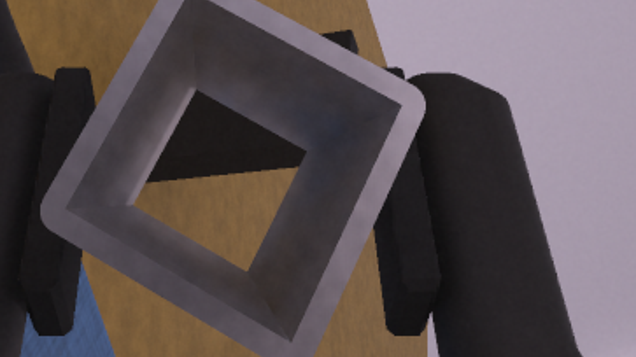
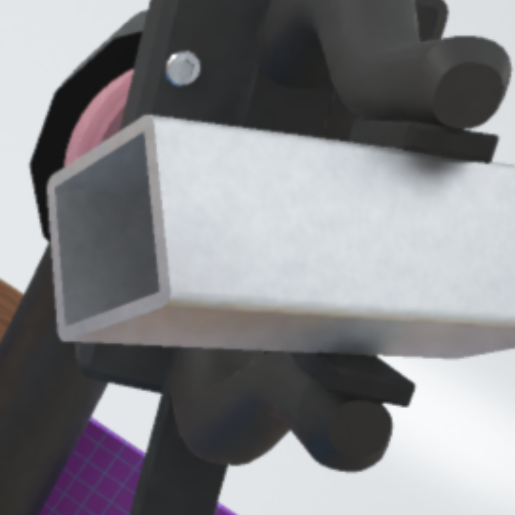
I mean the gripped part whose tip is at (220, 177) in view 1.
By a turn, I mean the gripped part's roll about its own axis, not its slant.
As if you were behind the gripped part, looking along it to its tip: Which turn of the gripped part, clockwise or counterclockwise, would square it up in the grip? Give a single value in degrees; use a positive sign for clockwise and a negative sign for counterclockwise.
-29
